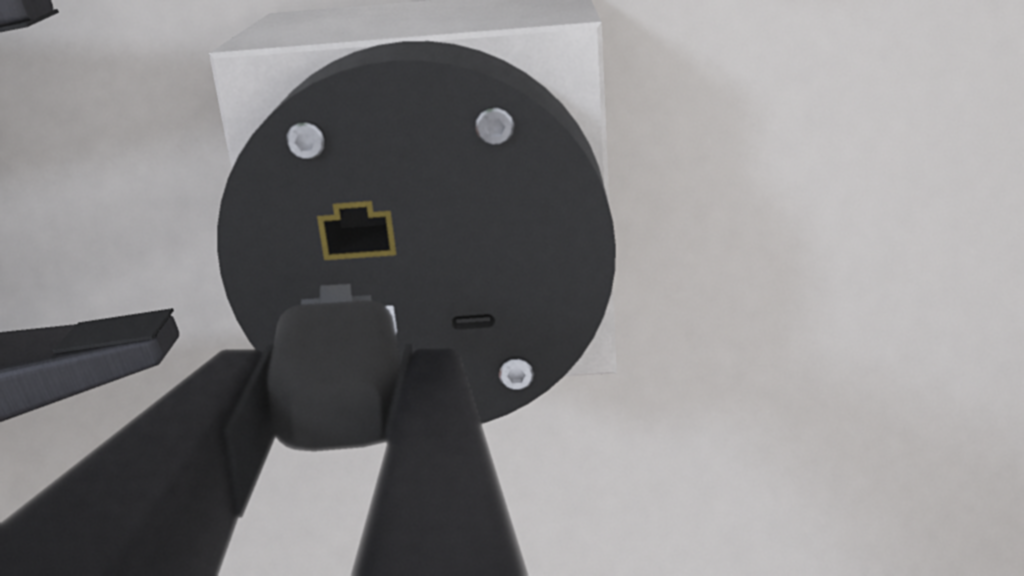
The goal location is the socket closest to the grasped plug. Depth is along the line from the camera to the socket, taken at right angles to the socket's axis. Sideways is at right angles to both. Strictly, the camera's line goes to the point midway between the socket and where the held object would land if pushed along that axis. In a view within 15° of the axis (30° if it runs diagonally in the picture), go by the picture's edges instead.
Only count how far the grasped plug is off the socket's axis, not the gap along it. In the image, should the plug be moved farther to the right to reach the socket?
No
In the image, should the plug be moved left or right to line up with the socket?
Left
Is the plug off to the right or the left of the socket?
It's off to the right.
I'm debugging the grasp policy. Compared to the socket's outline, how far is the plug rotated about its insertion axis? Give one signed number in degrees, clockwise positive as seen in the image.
4°
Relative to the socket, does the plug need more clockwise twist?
No.
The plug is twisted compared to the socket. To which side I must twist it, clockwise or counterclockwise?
Counterclockwise
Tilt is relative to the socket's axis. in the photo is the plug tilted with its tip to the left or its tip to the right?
left
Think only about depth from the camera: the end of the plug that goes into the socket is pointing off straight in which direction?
Away from the camera
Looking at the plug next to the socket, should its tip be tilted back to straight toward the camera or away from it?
Its tip should be tilted back toward the camera.
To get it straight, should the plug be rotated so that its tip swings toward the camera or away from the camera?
Toward the camera
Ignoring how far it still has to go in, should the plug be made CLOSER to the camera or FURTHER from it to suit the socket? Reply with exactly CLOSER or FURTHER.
CLOSER
